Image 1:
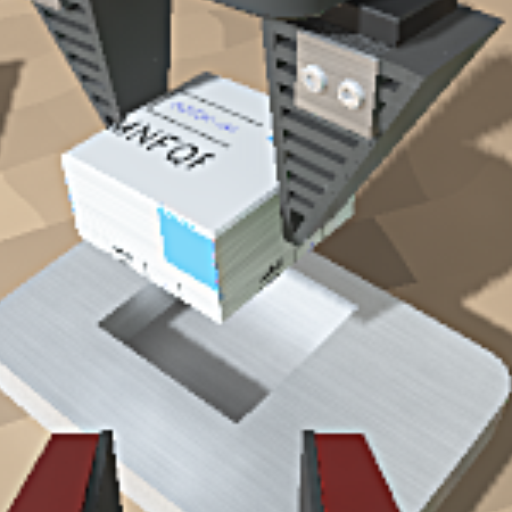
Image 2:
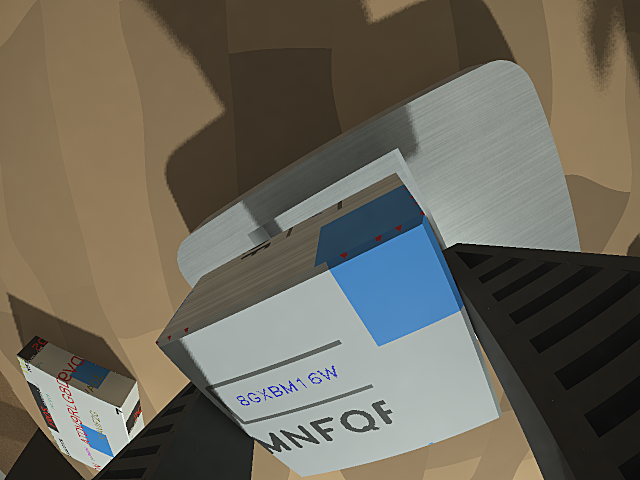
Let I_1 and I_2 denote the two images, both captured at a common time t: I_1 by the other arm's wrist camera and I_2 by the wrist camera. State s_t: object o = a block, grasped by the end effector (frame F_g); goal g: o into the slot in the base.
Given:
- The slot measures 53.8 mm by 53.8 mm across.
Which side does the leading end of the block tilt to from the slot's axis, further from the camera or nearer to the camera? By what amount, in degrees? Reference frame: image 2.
Nearer, 1°
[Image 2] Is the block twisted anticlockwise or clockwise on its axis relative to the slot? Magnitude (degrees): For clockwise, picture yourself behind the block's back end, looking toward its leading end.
Clockwise, 1°
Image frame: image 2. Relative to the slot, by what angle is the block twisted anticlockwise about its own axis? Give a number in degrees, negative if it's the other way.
-1
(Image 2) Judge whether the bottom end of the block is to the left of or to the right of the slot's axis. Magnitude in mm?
Left, 6.5 mm
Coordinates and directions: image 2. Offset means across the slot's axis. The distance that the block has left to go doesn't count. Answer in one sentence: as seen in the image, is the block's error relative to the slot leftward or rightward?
Its error is leftward.
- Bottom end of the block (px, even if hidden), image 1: (216, 226)
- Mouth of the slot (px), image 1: (227, 315)
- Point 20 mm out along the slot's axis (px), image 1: (225, 265)
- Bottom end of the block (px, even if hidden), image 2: (344, 313)
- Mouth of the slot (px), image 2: (362, 262)
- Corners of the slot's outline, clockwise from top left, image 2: (247, 234), (397, 147), (463, 285), (331, 349)
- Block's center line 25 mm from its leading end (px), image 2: (344, 388)
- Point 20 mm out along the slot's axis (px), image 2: (367, 294)
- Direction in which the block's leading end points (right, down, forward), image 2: [0.06, -0.40, 0.92]
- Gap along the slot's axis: 28.7 mm
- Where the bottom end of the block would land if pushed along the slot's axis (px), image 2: (341, 262)
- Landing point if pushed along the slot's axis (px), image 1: (219, 300)
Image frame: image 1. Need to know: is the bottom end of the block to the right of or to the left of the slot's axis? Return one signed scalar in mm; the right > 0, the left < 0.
-2.0
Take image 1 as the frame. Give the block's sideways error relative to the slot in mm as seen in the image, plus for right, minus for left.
-2.0 mm
